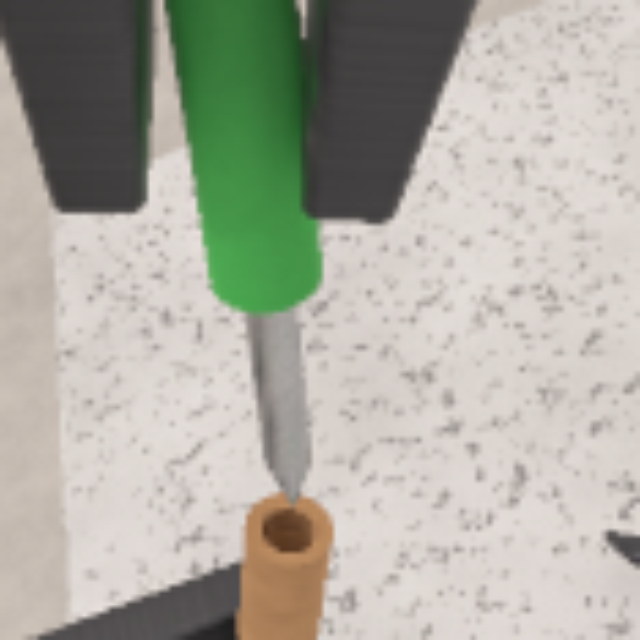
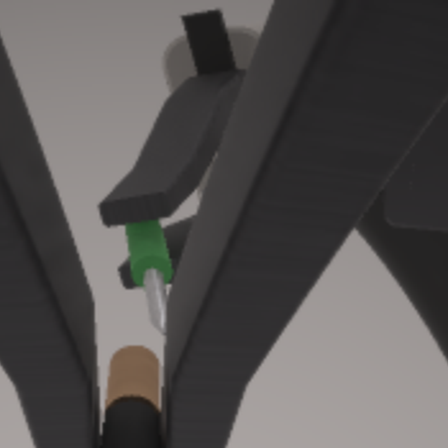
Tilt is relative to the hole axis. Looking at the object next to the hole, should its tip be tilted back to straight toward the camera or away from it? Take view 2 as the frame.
Its tip should be tilted back toward the camera.

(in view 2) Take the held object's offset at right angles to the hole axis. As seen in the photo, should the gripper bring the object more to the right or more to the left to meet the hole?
It should bring it more to the left.

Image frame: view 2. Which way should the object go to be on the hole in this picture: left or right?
left

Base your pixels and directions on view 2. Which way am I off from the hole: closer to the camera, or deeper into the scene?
Closer to the camera.

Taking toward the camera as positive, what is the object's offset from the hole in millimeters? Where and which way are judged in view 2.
1.6 mm

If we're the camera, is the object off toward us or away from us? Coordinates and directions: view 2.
toward us

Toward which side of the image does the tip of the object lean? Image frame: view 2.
Right

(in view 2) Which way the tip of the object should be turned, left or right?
It should be turned to the left.
